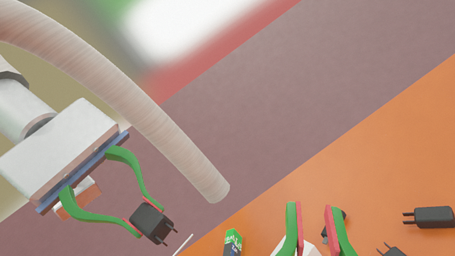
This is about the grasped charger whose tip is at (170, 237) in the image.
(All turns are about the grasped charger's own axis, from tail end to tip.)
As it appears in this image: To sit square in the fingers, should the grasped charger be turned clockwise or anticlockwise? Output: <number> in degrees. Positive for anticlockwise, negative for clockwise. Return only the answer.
-6
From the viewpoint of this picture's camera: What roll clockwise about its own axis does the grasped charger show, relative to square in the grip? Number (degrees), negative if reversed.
-6
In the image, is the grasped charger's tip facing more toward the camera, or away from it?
toward
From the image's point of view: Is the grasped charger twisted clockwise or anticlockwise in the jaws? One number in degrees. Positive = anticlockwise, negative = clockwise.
6
